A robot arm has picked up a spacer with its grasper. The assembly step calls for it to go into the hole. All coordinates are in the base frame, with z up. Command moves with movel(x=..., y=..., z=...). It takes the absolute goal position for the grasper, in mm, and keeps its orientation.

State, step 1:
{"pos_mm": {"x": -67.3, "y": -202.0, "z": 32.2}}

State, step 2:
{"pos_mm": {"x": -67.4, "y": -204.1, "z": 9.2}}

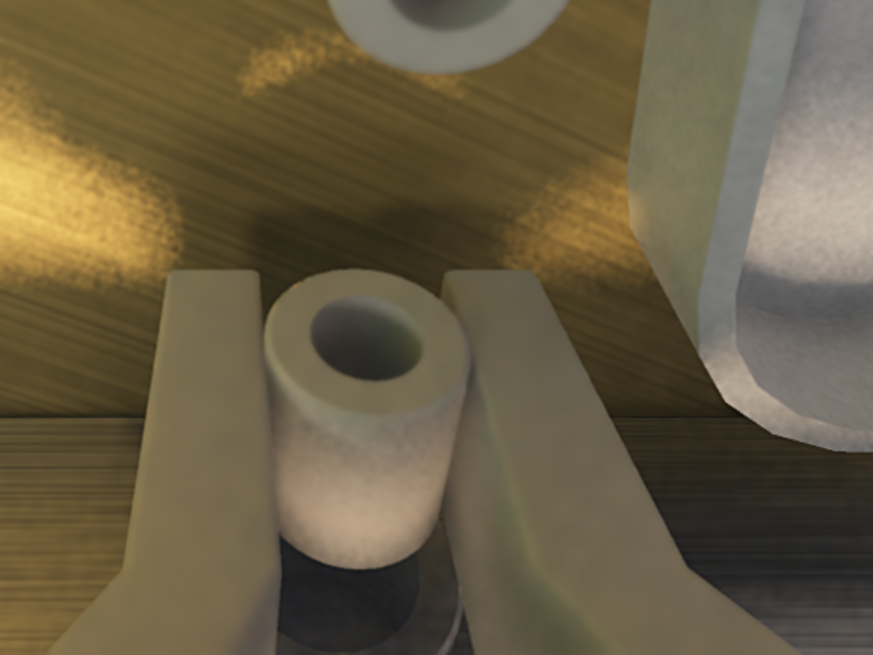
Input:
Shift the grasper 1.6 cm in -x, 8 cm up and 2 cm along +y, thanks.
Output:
movel(x=-83.4, y=-184.1, z=89.2)
